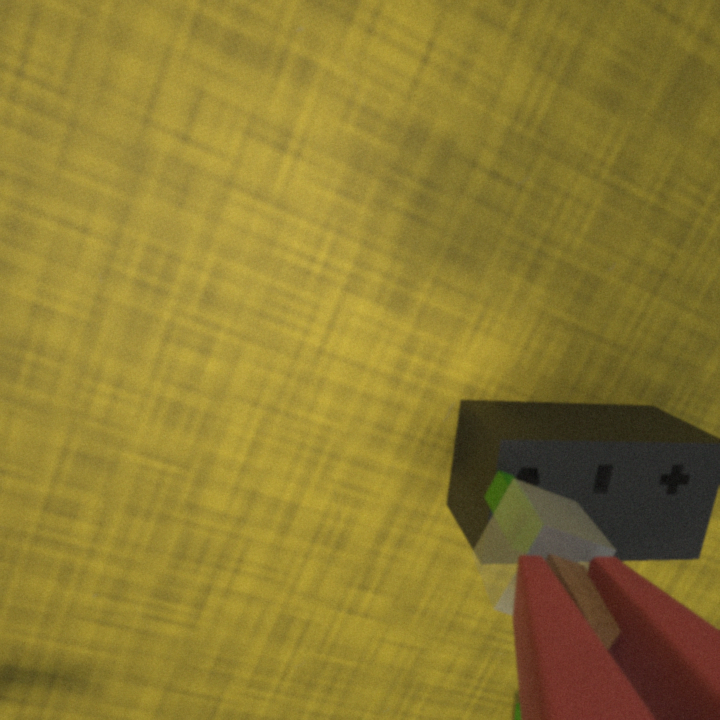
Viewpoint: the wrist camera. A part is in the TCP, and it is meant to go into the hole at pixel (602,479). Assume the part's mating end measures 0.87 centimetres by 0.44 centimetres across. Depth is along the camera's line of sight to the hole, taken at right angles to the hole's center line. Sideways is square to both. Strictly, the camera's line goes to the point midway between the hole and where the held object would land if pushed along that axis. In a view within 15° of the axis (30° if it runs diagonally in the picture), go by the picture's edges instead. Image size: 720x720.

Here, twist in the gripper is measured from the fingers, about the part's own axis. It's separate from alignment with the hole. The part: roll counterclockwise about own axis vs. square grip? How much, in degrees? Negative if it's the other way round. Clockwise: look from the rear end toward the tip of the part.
-20.9

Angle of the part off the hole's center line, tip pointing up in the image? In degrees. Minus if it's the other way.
5.1

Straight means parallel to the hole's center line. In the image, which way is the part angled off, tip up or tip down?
Tip up

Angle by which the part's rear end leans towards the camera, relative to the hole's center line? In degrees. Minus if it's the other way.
2.5

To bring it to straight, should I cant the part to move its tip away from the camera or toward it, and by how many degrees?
Tip toward the camera, 2.5°

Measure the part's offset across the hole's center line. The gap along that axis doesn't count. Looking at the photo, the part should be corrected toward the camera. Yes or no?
No

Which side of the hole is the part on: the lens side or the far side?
the lens side

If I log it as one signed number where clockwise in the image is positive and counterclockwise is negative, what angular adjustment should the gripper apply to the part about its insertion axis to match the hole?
-18.1°

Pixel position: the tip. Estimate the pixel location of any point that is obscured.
(498, 485)

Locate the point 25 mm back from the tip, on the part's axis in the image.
(532, 542)

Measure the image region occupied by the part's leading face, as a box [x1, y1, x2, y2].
[484, 470, 512, 500]

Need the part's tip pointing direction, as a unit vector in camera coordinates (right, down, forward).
[-0.05, -0.29, 0.96]

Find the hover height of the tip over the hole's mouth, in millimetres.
0.5 mm

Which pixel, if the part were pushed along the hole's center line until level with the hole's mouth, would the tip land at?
(497, 484)
